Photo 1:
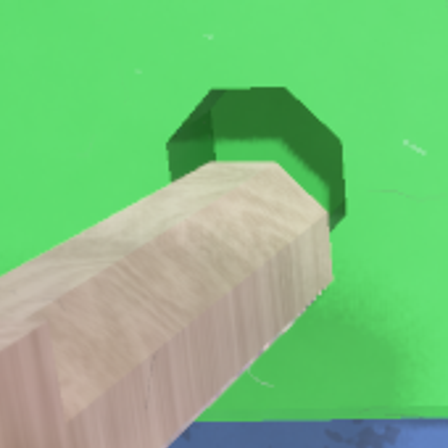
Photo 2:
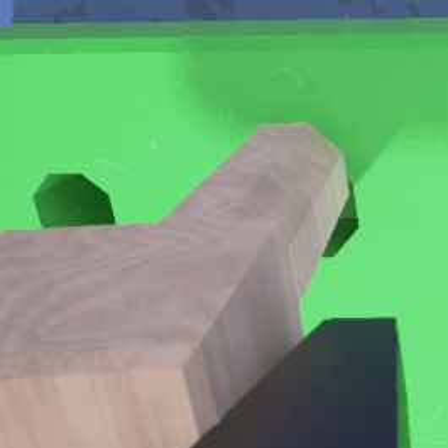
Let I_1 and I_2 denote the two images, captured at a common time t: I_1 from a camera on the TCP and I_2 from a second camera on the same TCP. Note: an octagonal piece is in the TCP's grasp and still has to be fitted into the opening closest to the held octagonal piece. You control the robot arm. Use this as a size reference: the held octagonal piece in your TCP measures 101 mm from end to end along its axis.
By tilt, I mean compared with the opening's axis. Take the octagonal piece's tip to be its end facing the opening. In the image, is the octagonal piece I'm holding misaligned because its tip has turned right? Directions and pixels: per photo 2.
No

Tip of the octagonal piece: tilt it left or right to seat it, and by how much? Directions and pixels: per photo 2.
Right by 8°

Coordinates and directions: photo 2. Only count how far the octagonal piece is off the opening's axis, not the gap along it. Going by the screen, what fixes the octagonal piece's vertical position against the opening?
Bring it lower

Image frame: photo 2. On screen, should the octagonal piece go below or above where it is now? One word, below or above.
below

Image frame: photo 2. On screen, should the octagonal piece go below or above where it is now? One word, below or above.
below
